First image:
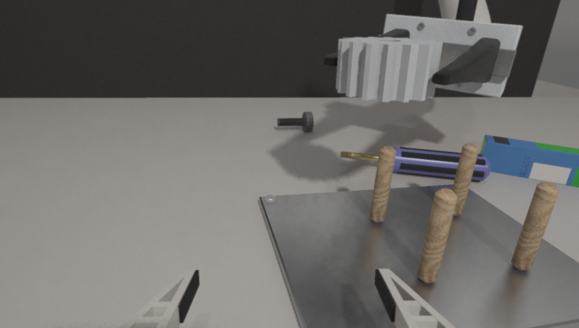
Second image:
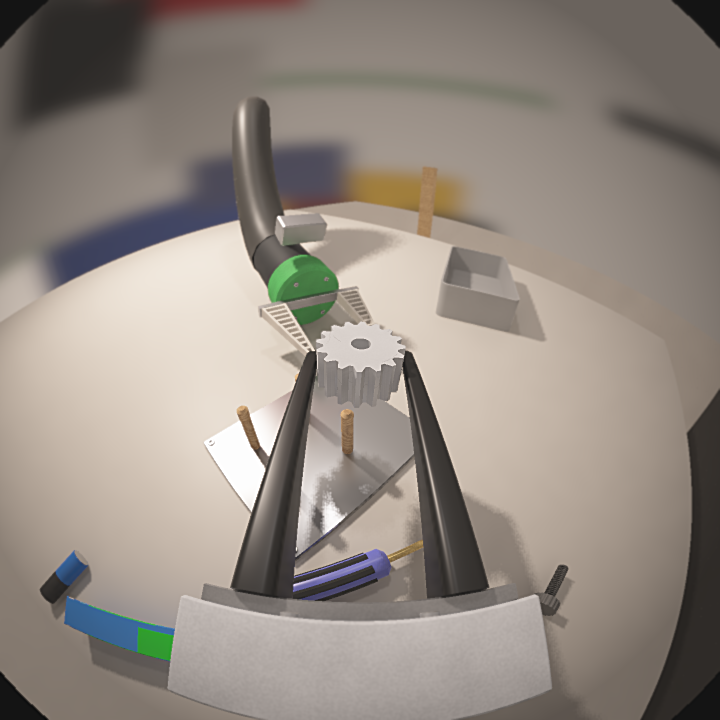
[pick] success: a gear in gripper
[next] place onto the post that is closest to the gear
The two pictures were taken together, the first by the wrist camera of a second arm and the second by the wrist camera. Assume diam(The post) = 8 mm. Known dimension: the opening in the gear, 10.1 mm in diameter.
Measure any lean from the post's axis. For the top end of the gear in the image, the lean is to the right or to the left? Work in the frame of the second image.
right

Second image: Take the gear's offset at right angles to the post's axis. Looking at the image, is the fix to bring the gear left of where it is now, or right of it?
The fix is to bring it left.

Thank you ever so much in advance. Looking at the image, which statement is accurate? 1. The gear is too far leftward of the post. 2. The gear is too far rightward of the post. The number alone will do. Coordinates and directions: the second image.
2
